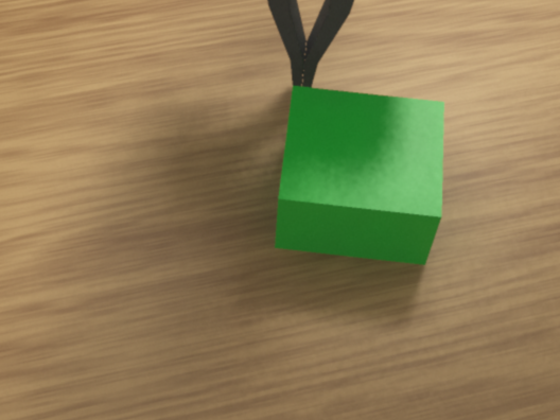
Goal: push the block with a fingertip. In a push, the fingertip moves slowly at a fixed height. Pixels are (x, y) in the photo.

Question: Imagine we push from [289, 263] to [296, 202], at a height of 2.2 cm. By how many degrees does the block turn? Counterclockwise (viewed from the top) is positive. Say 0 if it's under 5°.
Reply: -15

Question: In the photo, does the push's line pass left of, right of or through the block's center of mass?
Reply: Left of it

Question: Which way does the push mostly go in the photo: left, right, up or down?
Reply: up
